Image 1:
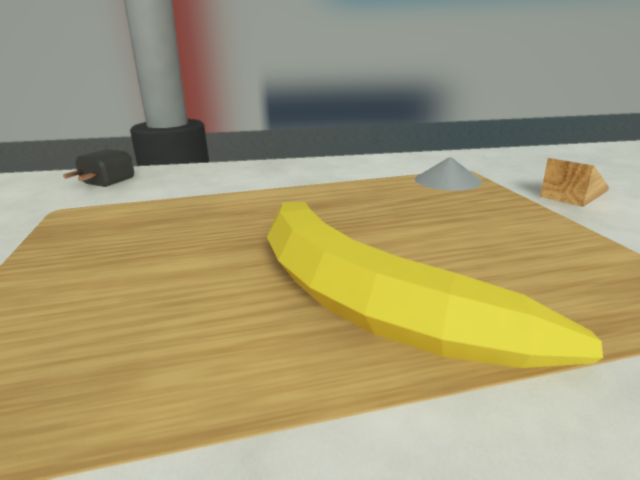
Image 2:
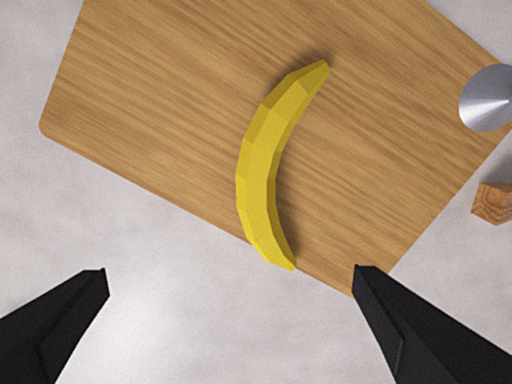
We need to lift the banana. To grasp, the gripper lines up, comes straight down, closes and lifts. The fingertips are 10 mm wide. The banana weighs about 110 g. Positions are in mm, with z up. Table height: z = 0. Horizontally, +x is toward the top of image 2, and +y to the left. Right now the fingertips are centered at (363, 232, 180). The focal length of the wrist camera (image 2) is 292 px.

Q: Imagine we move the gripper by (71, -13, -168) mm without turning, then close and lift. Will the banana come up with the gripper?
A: No.

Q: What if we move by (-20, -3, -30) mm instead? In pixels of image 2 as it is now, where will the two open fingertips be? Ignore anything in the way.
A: (156, 277) and (331, 274)

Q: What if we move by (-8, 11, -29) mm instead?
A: (116, 255) and (299, 253)
